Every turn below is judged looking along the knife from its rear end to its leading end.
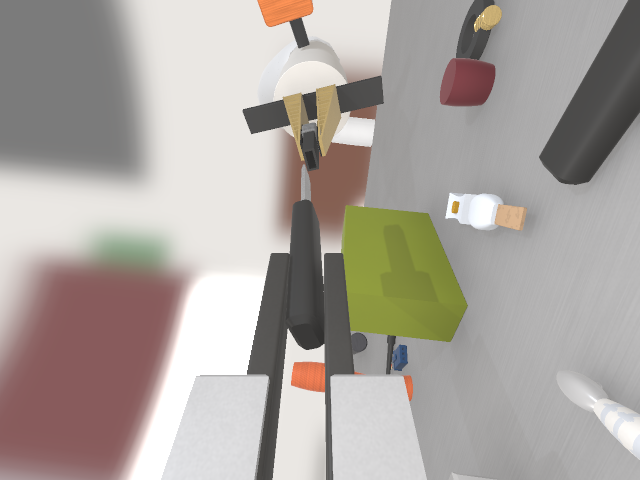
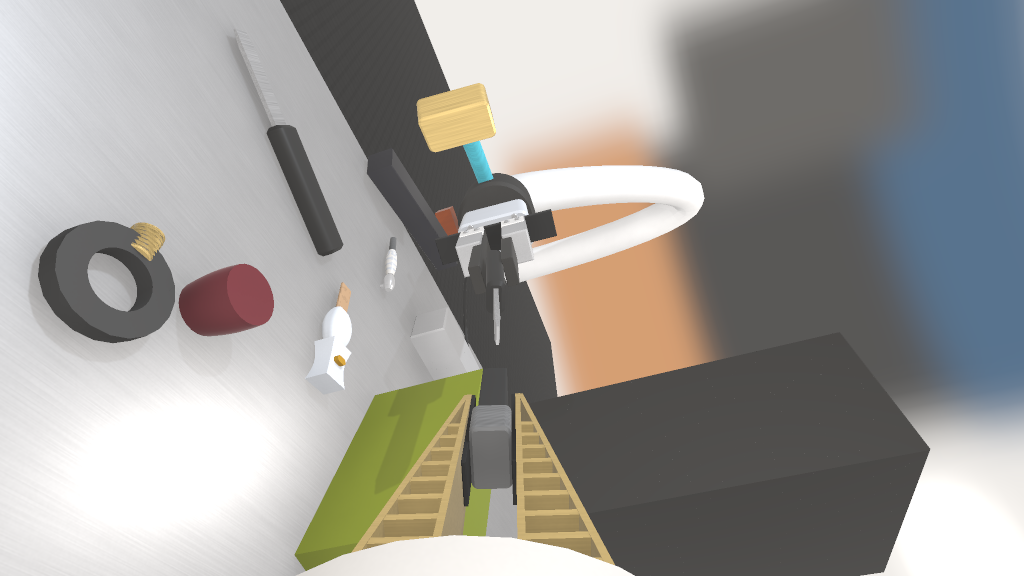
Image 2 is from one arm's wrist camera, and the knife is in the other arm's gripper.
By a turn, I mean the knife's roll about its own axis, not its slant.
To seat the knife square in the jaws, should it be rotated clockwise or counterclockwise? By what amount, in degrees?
clockwise, 16°
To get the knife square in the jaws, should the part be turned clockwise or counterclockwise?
clockwise
